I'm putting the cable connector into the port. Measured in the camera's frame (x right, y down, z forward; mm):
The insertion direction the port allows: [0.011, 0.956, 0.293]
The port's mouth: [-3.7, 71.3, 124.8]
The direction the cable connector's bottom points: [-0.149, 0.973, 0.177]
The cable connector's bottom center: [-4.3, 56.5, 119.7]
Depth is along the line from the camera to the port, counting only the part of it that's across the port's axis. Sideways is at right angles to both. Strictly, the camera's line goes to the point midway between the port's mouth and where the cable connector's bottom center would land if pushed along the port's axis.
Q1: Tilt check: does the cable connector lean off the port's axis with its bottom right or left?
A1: Left
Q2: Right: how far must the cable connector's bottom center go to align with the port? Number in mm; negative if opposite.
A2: +0.4
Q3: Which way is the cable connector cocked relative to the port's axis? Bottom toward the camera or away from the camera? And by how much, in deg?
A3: Toward, 6.2 deg
